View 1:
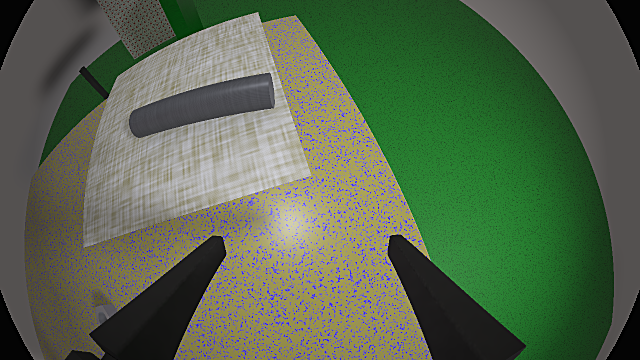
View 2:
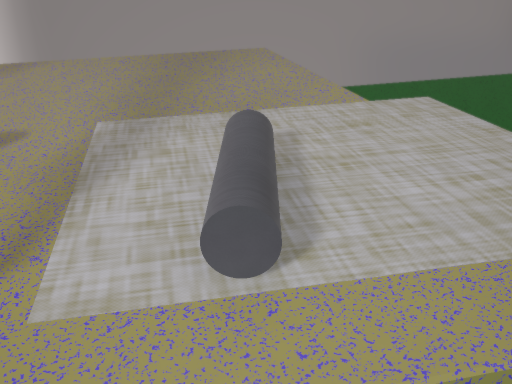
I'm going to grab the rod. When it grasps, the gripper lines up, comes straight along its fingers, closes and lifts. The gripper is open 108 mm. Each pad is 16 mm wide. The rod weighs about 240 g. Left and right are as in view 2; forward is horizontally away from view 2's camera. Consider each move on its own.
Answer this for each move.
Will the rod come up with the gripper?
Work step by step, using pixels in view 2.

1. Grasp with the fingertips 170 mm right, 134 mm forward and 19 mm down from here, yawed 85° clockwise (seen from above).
Open fingertips: (167, 147) and (323, 144)
Their height above the table: 37 mm
Way in: clear.
The fingers overlap it by 11 mm from their tips.
They meet a corner or a slope.
That's too steep for friction to hold.
Answer: No

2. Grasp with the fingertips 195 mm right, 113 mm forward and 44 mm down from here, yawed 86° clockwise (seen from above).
Open fingertips: (202, 192) and (363, 189)
Their height above the table: 11 mm
Way in: clear.
The fingers overlap it by 42 mm from their tips.
Width at the pads: 40 mm
Once gripped, the pads press on it head-on.
Weight: about 240 g
Center of mass: (245, 174)
The pads can hold that.
Answer: Yes

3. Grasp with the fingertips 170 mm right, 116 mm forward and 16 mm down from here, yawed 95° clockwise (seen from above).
Open fingertips: (166, 148) and (326, 153)
Their height above the table: 39 mm
Way in: clear.
The fingers overlap it by 8 mm from their tips.
They meet a corner or a slope.
That's too steep for friction to hold.
Answer: No

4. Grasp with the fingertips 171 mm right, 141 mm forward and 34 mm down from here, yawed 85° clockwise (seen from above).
Open fingertips: (171, 164) and (322, 161)
Their height above the table: 22 mm
Way in: clear.
The fingers overlap it by 29 mm from their tips.
Width at the pads: 41 mm
Once gripped, the pads press on it head-on.
Weight: about 240 g
Center of mass: (245, 174)
The pads can hold that.
Answer: Yes

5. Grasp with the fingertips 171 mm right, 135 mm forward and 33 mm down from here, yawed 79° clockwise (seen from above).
Open fingertips: (169, 170) and (322, 161)
Their height above the table: 22 mm
Way in: clear.
The fingers overlap it by 29 mm from their tips.
Width at the pads: 42 mm
Once gripped, the pads press on it about 5° from head-on.
Weight: about 240 g
Center of mass: (245, 174)
The pads can hold that.
Answer: Yes

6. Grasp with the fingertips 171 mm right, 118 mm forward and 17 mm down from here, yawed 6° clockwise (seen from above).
Open fingertips: (224, 179) and (262, 127)
Their height above the table: 39 mm
Way in: a finger hits the rod at (251, 125).
Answer: No
